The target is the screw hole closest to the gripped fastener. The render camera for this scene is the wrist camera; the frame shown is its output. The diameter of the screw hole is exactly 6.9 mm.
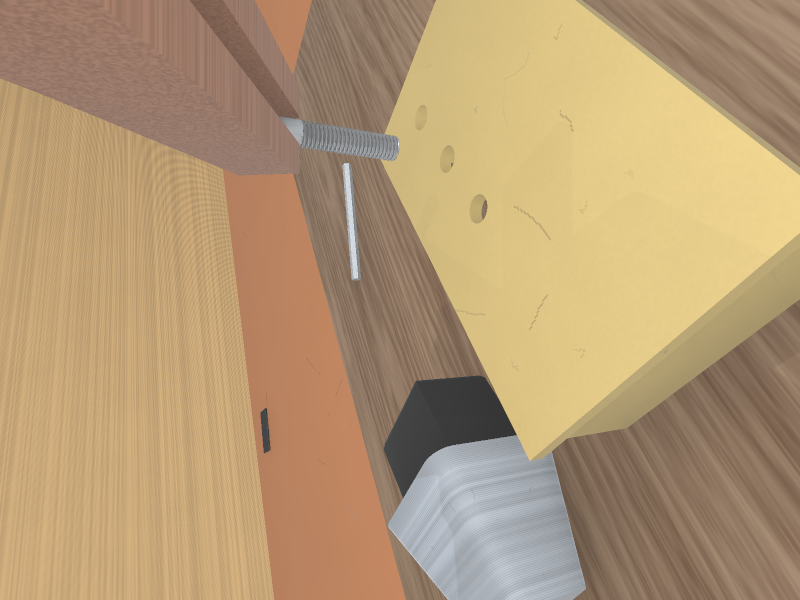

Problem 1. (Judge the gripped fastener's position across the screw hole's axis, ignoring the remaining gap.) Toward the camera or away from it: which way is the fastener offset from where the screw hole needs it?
Toward

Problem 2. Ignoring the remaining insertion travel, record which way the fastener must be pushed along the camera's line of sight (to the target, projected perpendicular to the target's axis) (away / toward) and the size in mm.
Away, 1.6 mm
